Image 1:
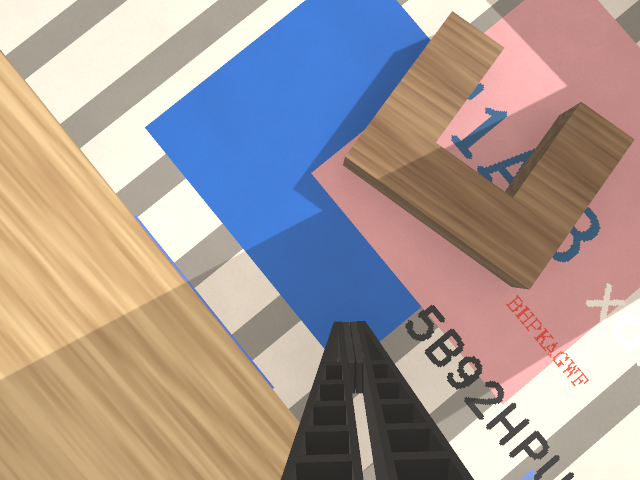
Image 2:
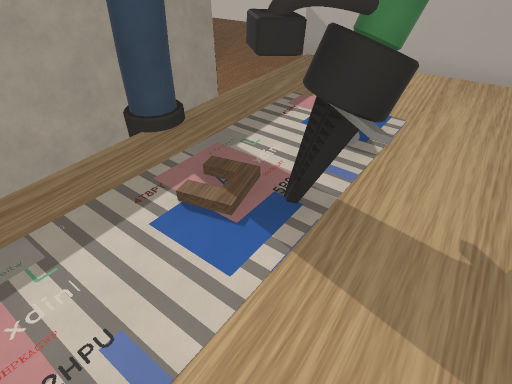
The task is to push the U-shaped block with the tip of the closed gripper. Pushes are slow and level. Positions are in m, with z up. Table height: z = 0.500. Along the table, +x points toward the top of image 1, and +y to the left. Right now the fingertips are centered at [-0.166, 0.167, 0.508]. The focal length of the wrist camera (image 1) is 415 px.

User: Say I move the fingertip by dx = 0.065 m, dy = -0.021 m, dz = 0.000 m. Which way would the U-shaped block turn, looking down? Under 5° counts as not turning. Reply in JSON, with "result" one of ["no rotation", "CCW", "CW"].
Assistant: {"result": "CW"}
